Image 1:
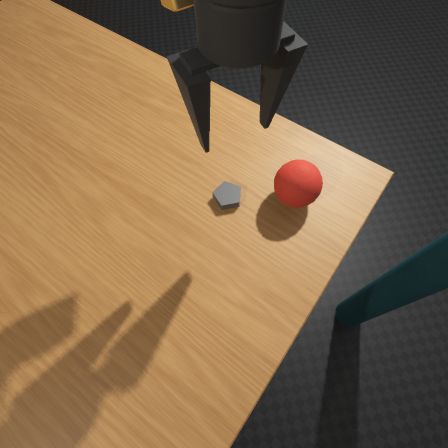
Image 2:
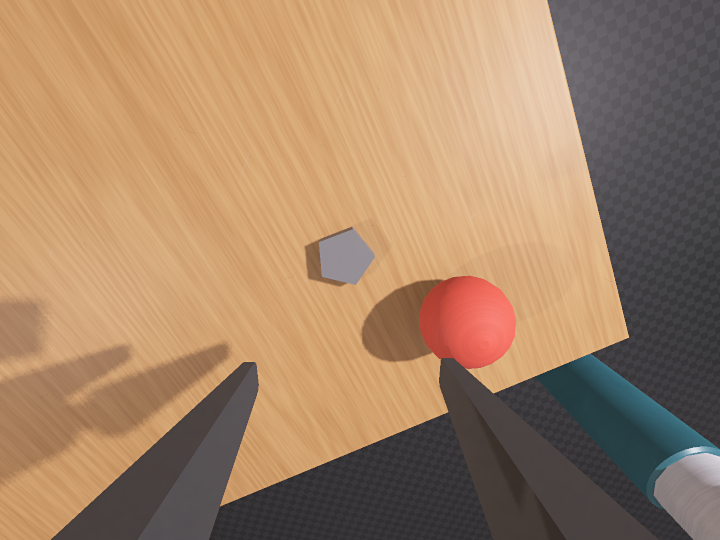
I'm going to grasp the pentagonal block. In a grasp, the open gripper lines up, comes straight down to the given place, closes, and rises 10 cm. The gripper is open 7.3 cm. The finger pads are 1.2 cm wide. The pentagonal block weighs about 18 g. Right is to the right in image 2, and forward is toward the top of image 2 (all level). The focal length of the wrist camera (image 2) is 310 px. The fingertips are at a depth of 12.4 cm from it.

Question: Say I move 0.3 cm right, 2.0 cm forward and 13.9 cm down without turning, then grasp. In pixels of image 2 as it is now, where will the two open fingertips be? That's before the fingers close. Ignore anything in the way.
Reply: [306, 246] and [396, 246]

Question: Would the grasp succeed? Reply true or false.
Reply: true
